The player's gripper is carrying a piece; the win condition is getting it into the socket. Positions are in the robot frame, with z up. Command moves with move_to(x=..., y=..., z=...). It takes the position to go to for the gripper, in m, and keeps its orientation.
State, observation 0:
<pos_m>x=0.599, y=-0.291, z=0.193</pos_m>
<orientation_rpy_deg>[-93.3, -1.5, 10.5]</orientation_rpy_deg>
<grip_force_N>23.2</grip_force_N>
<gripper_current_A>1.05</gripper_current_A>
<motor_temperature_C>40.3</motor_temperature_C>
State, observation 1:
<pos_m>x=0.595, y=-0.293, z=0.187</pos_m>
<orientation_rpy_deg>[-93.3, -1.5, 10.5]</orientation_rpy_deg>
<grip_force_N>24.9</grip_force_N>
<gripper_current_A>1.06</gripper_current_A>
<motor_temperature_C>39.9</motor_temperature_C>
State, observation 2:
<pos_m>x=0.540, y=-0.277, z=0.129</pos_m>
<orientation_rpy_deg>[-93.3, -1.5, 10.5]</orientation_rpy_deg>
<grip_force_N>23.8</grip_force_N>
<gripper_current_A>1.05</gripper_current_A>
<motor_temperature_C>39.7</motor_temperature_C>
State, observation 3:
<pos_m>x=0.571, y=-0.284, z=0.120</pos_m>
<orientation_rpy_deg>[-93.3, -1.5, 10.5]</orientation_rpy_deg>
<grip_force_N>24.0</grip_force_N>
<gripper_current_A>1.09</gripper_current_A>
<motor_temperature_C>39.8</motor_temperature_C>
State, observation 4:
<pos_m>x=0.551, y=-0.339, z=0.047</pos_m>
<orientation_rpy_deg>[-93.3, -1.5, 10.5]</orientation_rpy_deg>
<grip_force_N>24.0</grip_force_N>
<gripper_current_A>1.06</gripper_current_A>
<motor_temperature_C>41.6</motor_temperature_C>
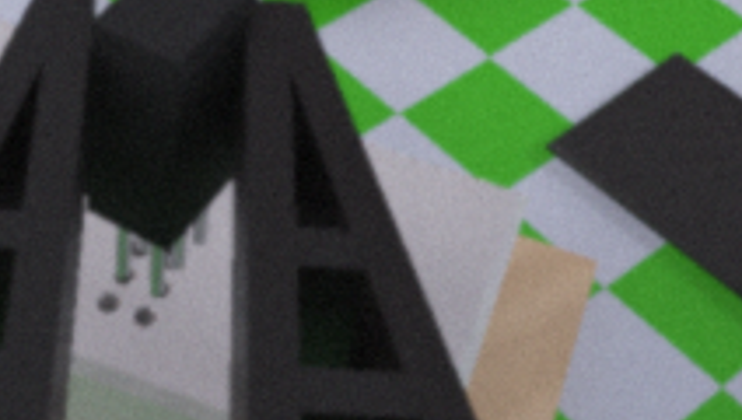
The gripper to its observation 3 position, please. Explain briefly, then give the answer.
Now at x=0.551, y=-0.339, z=0.047
Move by x=0.020, y=0.055, z=0.073
x: 0.551 + 0.020 = 0.571
y: -0.339 + 0.055 = -0.284
z: 0.047 + 0.073 = 0.120
=> move_to(x=0.571, y=-0.284, z=0.120)
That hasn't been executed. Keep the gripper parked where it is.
move_to(x=0.551, y=-0.339, z=0.047)
